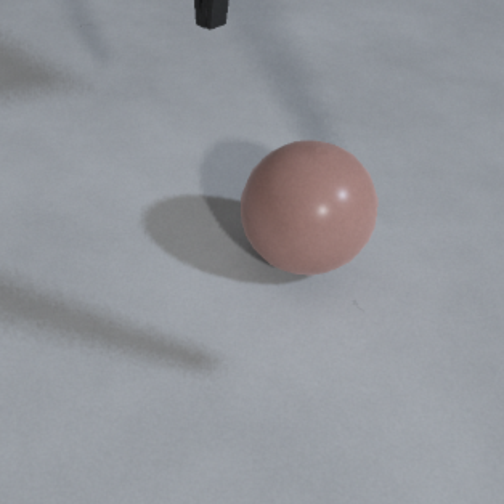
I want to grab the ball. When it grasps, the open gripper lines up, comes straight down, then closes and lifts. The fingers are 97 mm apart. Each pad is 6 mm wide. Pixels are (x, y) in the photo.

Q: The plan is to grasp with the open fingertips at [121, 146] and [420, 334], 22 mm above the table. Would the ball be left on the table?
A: Yes
